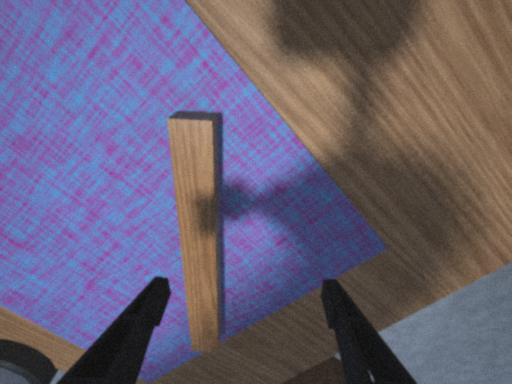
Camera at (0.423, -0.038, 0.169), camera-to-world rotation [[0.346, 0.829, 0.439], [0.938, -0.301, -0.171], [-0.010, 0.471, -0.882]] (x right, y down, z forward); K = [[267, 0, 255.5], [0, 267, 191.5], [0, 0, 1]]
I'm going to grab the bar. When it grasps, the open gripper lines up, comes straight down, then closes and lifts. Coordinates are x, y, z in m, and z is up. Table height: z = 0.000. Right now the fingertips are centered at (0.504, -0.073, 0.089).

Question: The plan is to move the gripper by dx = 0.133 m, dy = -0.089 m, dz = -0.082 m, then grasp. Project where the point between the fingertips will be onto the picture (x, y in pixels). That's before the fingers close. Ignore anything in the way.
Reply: (213, 334)

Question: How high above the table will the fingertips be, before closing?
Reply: 0.007 m

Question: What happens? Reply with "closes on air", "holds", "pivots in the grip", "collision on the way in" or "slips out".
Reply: holds
